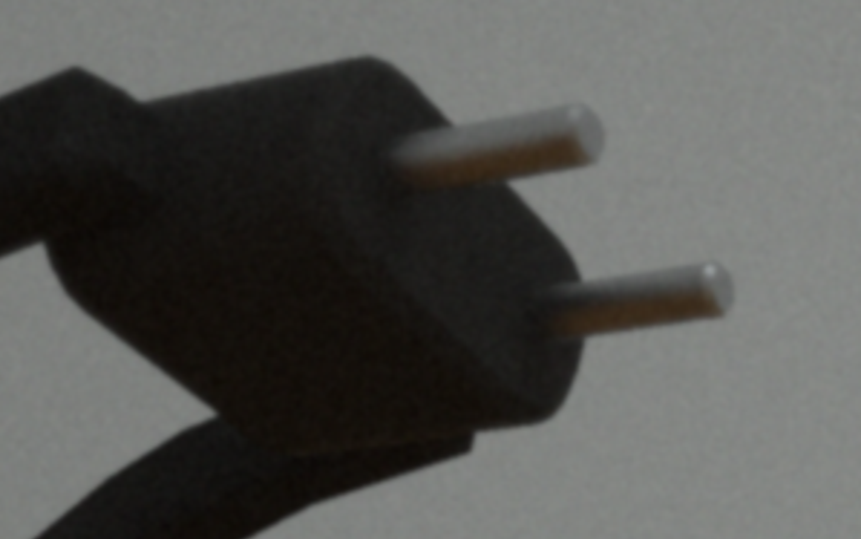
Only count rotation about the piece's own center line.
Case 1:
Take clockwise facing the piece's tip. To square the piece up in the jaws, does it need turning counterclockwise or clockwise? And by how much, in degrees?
Counterclockwise, 5°
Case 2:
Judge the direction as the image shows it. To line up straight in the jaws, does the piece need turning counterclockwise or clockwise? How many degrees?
Counterclockwise, 5°
